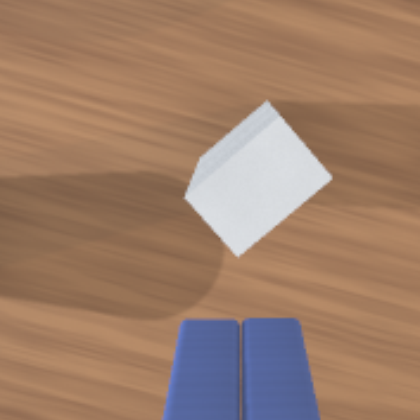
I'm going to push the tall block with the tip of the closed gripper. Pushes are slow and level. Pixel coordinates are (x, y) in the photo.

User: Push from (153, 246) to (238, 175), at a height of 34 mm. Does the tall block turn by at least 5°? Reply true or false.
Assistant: false
